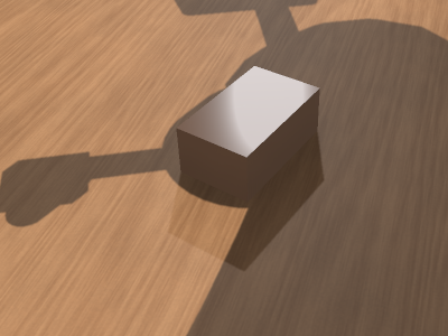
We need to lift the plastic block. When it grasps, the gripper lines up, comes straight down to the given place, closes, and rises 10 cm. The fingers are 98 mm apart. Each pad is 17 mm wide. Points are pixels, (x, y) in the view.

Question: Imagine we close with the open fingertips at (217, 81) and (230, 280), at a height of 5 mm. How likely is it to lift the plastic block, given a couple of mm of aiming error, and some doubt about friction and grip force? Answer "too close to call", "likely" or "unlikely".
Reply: too close to call
